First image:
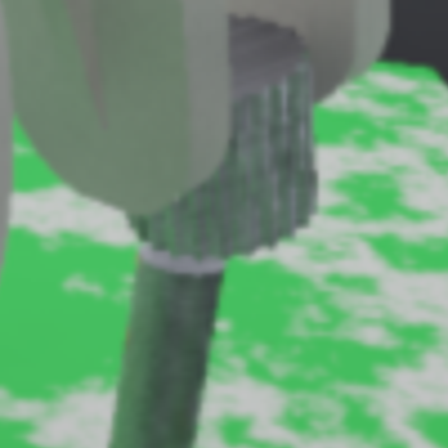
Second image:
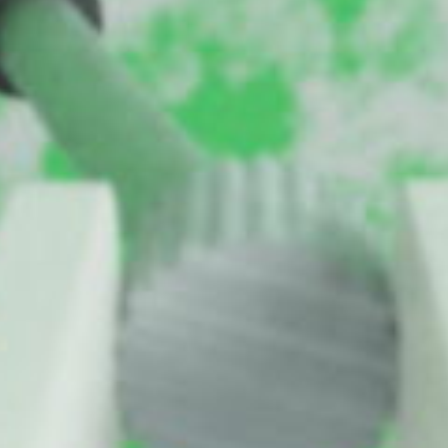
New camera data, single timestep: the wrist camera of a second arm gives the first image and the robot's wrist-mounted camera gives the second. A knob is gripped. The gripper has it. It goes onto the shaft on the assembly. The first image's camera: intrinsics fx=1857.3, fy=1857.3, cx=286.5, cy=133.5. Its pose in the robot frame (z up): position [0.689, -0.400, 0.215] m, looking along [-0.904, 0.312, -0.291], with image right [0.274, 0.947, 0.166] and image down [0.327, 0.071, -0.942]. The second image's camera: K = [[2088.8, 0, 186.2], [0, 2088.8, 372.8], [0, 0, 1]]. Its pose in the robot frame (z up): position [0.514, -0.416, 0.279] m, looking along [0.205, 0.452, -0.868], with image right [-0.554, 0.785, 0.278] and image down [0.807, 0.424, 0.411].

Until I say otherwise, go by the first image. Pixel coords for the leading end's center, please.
(222, 207)
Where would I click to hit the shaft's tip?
(182, 256)
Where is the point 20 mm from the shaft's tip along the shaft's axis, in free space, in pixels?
(215, 50)
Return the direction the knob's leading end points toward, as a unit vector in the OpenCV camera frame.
[0.06, 0.87, 0.49]
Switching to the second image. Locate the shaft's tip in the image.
(197, 237)
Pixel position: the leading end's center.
(255, 283)
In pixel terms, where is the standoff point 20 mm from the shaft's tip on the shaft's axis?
(292, 356)
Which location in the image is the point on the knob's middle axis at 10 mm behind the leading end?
(256, 339)
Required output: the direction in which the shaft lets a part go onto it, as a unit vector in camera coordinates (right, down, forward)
[-0.28, -0.41, 0.87]
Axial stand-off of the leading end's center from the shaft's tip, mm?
5.0 mm
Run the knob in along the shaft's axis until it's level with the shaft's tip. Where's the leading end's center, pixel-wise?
(233, 255)
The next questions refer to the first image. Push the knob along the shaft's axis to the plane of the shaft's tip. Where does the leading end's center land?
(213, 257)
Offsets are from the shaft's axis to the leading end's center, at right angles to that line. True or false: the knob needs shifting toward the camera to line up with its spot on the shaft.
True
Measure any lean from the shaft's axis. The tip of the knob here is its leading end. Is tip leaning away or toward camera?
away
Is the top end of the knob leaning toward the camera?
Yes
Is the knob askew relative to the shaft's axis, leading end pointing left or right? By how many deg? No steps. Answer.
13° right
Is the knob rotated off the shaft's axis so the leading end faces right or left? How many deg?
13° right
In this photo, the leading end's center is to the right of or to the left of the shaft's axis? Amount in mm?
2.9 mm right
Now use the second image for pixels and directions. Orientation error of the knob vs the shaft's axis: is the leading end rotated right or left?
right
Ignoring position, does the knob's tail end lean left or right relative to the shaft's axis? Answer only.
left
